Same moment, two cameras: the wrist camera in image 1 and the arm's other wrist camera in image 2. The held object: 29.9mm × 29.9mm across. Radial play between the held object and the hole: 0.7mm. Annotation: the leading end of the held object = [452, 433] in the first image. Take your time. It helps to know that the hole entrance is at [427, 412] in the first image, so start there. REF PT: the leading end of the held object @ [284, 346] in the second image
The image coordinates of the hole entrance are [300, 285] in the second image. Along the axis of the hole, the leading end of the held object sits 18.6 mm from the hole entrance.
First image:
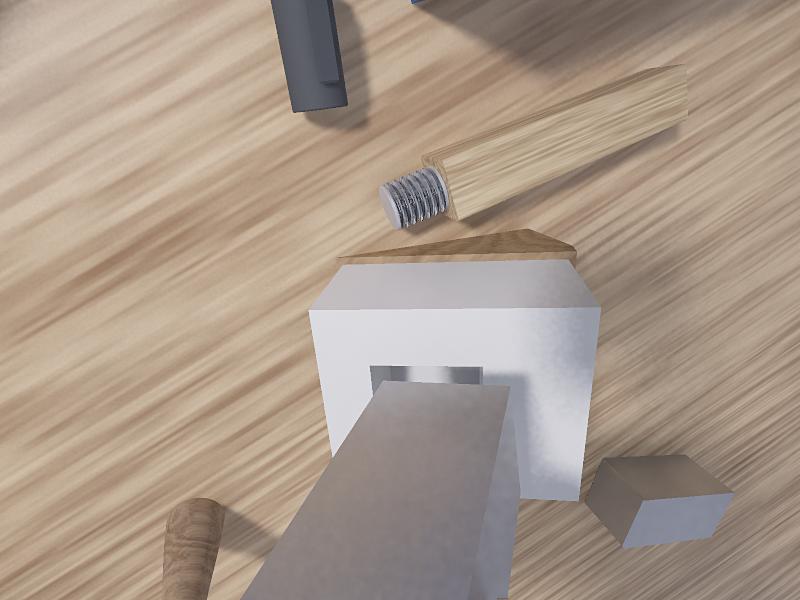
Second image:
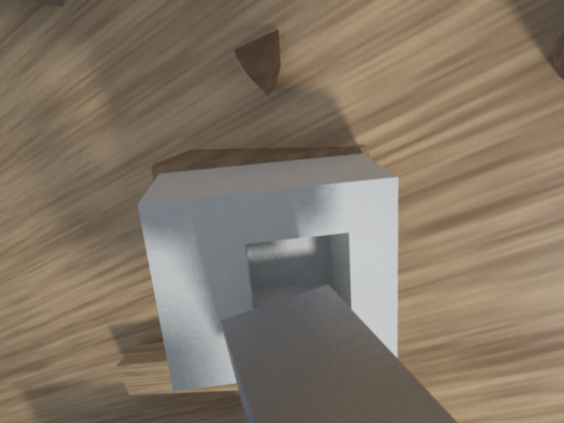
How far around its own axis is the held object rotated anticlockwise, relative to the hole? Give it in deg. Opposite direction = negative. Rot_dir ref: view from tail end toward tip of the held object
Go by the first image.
6
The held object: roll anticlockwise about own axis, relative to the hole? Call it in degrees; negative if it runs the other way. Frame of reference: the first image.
6
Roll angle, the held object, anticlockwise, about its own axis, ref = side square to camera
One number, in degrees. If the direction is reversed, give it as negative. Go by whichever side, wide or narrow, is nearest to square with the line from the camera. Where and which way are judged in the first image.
22
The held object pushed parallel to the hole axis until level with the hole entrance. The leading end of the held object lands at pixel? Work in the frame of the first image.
[454, 389]
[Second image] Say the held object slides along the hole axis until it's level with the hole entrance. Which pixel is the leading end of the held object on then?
[278, 311]
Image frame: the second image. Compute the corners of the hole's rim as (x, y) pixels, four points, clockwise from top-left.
[244, 244], [348, 232], [351, 322], [255, 335]
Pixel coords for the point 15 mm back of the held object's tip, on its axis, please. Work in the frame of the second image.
[303, 381]
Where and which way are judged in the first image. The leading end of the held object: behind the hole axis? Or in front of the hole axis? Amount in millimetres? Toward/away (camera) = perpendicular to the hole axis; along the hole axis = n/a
8.9 mm in front
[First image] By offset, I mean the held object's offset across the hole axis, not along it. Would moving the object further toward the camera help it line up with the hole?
No
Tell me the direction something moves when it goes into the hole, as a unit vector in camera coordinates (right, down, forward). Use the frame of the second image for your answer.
[-0.10, -0.30, 0.95]
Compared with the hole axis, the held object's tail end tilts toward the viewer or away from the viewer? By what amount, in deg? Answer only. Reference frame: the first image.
1° away
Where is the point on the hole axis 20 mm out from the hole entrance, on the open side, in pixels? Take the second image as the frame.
[311, 320]
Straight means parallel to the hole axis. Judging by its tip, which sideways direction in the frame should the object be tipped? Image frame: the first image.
Left
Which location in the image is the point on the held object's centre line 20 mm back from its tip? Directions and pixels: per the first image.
[430, 498]
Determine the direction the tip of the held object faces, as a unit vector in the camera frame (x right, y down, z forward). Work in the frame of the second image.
[-0.30, -0.27, 0.91]
